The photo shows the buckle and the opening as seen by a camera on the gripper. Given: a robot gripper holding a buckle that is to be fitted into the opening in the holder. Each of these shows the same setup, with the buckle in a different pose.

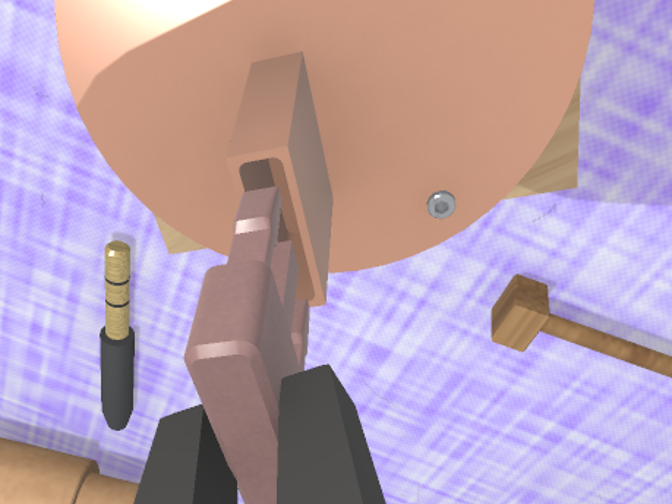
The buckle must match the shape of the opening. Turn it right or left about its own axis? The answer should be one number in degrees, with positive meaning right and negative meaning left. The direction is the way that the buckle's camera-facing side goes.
0

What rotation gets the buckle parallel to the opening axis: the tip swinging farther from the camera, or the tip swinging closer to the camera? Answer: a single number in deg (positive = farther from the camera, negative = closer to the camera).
0

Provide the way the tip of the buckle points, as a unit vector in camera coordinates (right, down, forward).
[0.11, -0.71, 0.69]

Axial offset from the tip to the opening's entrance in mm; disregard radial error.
5.1 mm

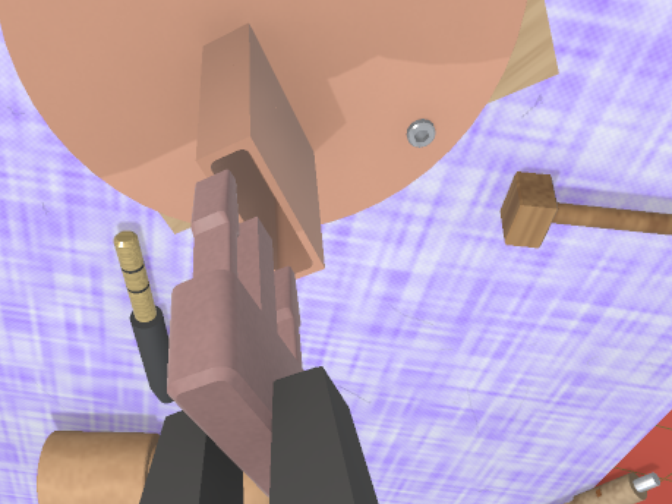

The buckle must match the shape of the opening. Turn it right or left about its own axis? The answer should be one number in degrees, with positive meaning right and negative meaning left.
0

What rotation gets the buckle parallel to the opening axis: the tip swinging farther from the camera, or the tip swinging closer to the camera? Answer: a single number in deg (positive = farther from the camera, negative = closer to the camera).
+2

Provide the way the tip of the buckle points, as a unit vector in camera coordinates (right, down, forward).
[-0.03, -0.81, 0.59]

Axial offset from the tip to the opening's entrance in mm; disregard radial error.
10.4 mm

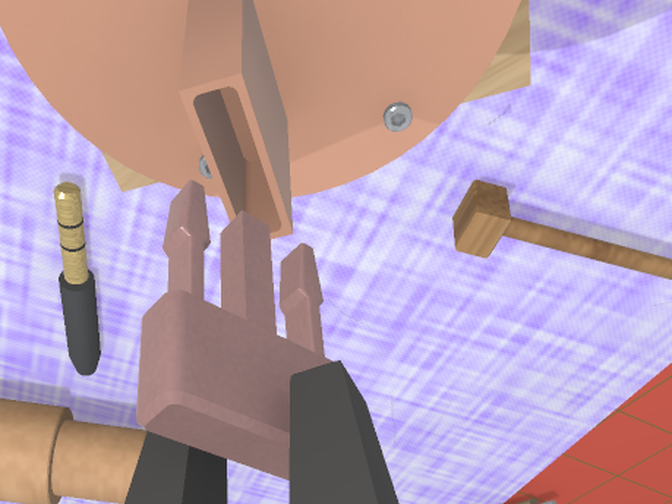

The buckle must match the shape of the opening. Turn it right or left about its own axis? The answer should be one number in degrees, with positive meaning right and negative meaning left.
+36

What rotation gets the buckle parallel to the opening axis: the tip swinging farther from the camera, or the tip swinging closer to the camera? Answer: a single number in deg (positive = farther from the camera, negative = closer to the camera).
+4

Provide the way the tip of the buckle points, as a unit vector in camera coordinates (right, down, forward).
[-0.04, -0.83, 0.56]

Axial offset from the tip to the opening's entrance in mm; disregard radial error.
10.4 mm

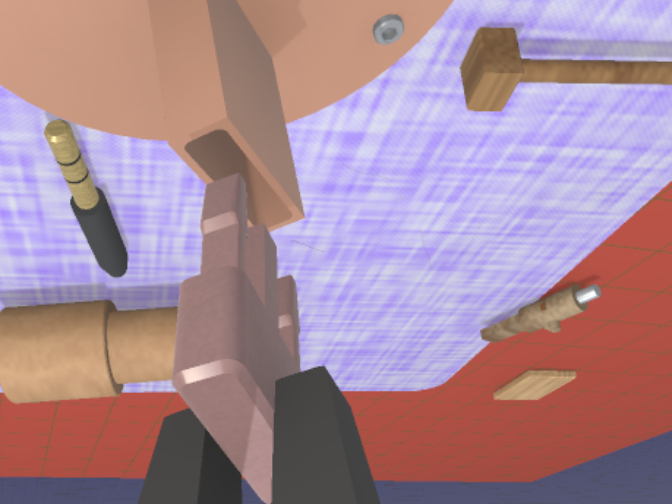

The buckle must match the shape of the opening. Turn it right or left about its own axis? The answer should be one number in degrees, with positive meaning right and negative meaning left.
-4

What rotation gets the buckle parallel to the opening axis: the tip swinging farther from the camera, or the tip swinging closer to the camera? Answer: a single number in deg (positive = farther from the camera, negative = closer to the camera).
-19

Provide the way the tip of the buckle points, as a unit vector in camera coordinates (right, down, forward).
[0.00, -0.79, 0.62]

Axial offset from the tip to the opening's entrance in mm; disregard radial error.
8.9 mm

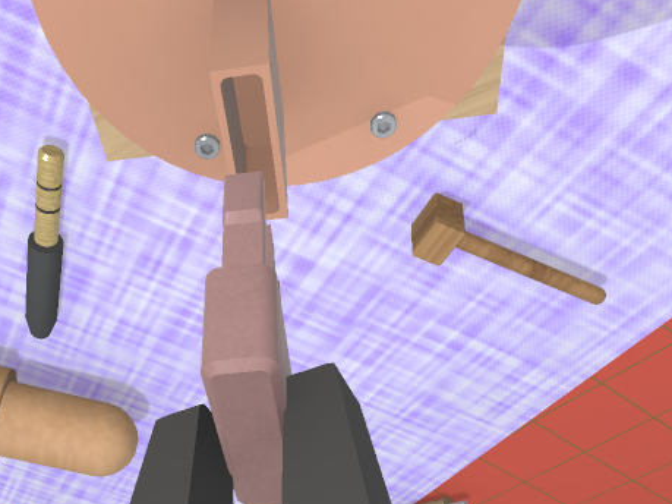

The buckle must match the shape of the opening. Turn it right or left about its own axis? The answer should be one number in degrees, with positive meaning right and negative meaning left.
0

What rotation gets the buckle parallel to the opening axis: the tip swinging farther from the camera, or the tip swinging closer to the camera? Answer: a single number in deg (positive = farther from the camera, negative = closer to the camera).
0

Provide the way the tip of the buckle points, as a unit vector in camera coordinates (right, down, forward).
[0.00, -0.79, 0.62]

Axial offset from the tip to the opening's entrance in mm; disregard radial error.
21.3 mm

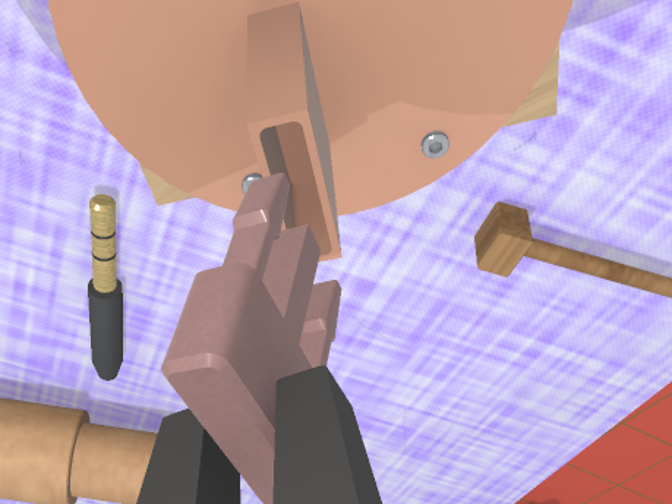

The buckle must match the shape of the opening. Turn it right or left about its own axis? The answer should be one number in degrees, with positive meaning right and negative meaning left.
+11

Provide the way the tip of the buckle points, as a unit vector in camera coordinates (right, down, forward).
[0.20, -0.77, 0.60]

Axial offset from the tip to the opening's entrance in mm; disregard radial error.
12.9 mm

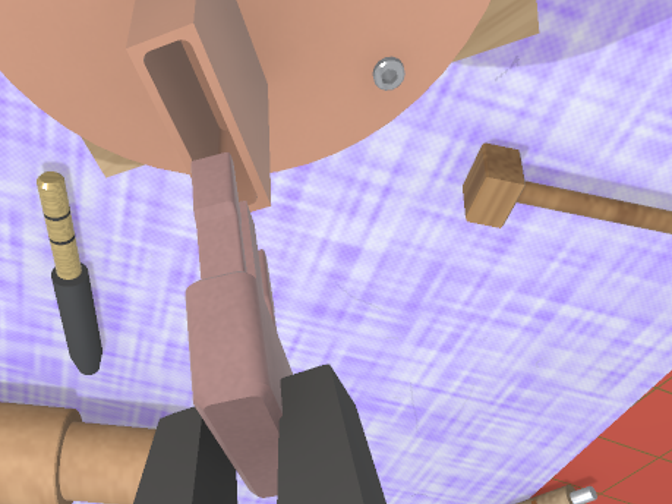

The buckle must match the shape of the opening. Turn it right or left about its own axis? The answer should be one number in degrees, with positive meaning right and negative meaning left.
-6

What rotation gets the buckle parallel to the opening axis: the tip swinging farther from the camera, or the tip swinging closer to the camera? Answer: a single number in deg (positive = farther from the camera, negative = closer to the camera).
+8

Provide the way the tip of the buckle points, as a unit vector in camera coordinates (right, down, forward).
[-0.10, -0.87, 0.48]

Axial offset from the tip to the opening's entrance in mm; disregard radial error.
4.5 mm
